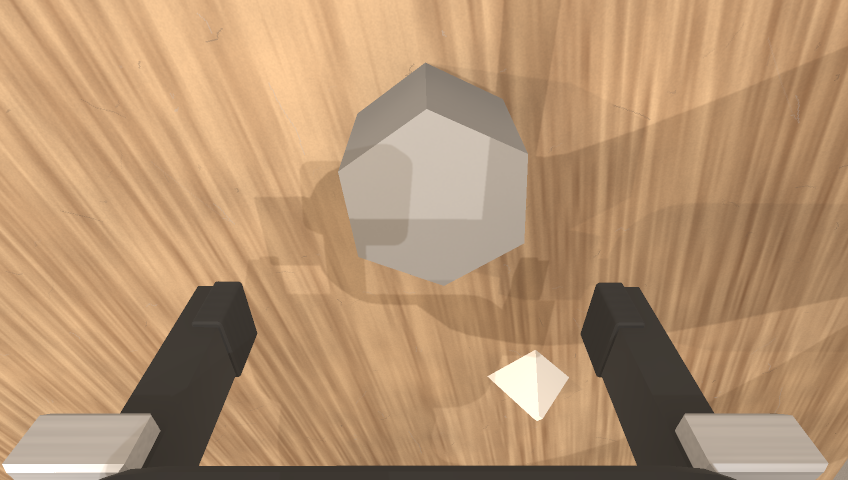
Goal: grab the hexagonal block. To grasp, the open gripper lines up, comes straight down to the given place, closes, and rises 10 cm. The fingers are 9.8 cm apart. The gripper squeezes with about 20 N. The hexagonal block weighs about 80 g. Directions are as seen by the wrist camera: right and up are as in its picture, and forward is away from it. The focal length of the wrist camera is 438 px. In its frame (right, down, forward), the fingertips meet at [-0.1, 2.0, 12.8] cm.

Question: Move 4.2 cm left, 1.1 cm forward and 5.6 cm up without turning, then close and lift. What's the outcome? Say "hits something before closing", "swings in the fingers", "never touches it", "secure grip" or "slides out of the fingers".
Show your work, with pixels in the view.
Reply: Open fingertips: [131, 124] and [441, 126]
Their height above the table: 1.2 cm
Way in: a finger hits the hexagonal block at [474, 132].
Answer: hits something before closing

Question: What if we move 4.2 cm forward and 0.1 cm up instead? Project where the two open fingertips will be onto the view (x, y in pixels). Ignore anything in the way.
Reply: [293, 288] and [546, 289]

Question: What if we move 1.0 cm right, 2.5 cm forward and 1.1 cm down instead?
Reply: [308, 327] and [589, 328]

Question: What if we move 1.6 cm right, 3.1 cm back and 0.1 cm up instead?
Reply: [270, 327] and [712, 328]

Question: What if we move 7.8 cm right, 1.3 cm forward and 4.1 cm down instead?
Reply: [511, 432] and [816, 432]

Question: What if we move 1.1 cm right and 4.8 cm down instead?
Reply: [289, 473] and [625, 472]

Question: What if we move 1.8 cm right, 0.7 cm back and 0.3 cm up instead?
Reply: [305, 302] and [660, 303]

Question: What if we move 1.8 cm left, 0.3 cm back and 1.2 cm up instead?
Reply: [182, 268] and [528, 269]

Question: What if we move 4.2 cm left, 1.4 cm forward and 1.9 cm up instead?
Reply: [138, 242] and [441, 243]
